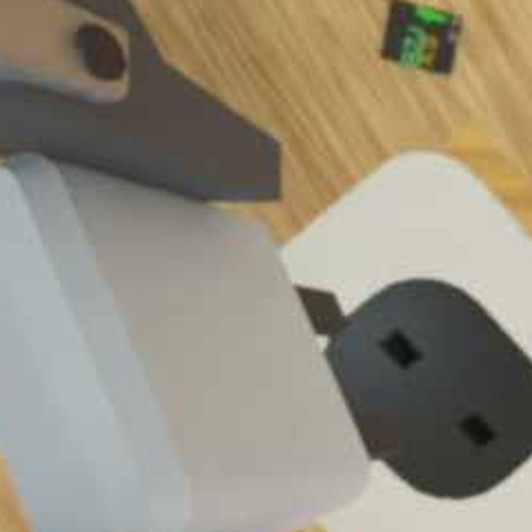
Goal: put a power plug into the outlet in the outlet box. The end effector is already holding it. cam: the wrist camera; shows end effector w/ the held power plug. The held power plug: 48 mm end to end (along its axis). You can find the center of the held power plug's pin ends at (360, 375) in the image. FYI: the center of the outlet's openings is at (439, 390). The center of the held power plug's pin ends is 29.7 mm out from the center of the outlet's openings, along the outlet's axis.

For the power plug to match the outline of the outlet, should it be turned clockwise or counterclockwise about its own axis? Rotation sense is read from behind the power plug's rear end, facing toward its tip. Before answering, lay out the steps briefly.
Across its tip, its midline runs from (326, 297) to (395, 454)
Matched to the outlet, that would run from (309, 310) to (413, 442)
So it's rolled about 15° clockwise
Answer: counterclockwise
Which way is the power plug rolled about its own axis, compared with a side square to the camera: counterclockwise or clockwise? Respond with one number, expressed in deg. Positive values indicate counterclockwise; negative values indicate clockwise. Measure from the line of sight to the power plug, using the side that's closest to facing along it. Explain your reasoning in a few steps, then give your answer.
Across its tip, its midline runs from (326, 297) to (395, 454)
Square to the camera, that would run from (362, 288) to (358, 462)
So it's rolled about 27° counterclockwise
Answer: 27
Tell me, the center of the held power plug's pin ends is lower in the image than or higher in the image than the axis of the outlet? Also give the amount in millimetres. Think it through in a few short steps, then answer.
Tip at (360, 375), outlet at (439, 390)
Gap along the axis ≈ 29.7 mm
Pushed straight in, it lands at (414, 367)
Its miss has a component of 28.1 px up in the image
Scale that way ≈ 4.95 px/mm
Offset = 28.1 / 4.95 = 5.7 mm
Answer: higher, 5.7 mm
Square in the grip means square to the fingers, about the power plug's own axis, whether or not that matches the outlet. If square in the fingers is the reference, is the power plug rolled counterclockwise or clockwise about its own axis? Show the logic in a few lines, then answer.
Across its tip, its midline runs from (326, 297) to (395, 454)
Square in the fingers, that would run from (360, 288) to (361, 462)
So it's rolled about 26° counterclockwise
Answer: counterclockwise
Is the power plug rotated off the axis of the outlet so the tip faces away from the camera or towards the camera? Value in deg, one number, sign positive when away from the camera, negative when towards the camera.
-16
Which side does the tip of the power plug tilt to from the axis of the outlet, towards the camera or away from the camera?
towards
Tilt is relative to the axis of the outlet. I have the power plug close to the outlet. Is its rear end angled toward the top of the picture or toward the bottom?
Top
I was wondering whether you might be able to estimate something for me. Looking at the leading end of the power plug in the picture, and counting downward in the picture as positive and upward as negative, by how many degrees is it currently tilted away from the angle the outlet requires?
+8°
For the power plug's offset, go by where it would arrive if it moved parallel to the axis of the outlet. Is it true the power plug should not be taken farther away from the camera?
Yes
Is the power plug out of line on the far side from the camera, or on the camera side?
On the far side from the camera, 3.4 mm.
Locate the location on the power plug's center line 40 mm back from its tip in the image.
(112, 367)
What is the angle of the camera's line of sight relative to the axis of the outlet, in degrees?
15 deg
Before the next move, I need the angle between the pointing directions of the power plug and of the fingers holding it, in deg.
8 deg
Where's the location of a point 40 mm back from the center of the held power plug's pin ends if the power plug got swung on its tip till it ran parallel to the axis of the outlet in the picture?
(223, 396)
